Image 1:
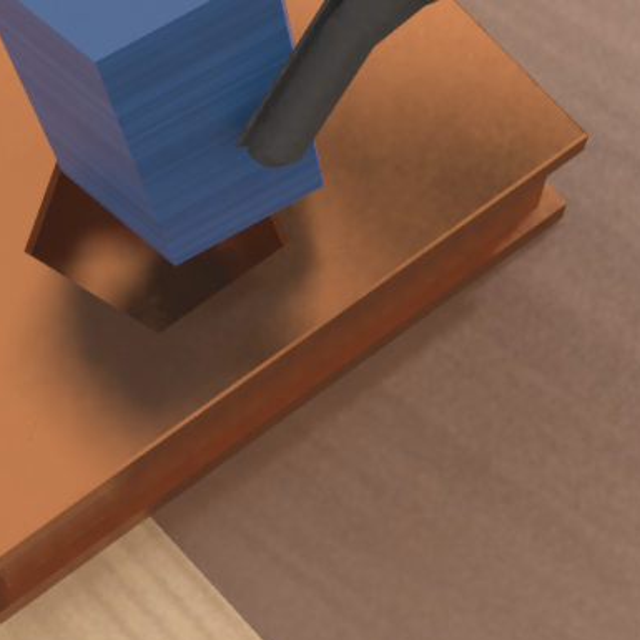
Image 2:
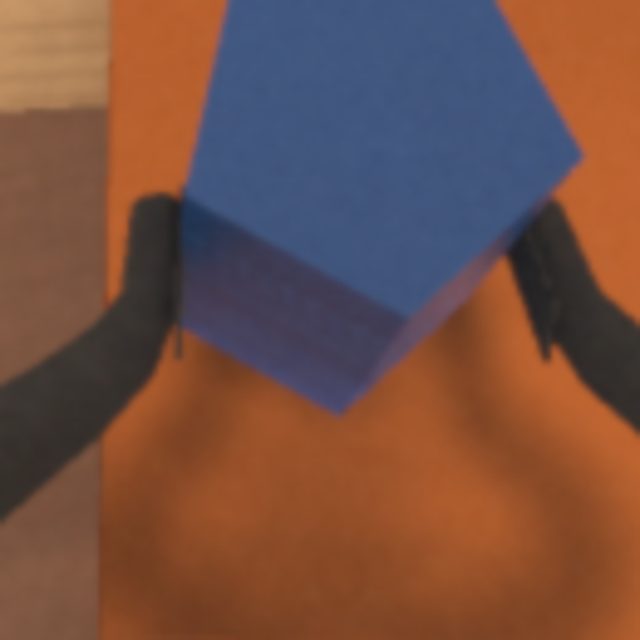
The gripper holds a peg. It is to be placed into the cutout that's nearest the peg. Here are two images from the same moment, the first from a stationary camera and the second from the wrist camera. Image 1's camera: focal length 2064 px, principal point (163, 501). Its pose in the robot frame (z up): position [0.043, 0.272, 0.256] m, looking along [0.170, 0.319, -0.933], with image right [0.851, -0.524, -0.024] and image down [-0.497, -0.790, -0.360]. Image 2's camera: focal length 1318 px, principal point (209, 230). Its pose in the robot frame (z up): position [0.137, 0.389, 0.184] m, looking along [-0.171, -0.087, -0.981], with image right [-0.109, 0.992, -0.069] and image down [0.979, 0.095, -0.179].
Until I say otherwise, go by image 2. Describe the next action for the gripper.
Tilt the peg's top 5.4 degrees left and 7.4 degrees down in the image, pivoting on its leading end. Twist it 11.2 degrees counterclockwise, as seen from its top. Move the peg 7 mm up in the image. Then guide it straight in.
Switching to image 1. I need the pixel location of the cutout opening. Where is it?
(155, 209)
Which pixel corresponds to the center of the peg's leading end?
(197, 140)
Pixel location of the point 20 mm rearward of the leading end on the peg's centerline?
(169, 52)
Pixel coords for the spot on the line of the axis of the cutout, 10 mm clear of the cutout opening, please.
(153, 169)
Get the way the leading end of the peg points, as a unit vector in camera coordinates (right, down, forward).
[0.18, 0.35, 0.92]
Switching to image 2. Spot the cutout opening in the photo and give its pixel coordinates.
(313, 219)
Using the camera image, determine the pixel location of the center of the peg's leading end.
(318, 267)
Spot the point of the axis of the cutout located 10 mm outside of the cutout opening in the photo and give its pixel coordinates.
(314, 203)
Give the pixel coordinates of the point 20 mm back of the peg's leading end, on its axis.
(339, 213)
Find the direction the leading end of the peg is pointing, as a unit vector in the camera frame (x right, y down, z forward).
[-0.03, 0.31, 0.95]
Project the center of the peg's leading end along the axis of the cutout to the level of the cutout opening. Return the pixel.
(317, 278)
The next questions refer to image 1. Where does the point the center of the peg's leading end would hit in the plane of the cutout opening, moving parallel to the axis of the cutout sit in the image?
(198, 175)
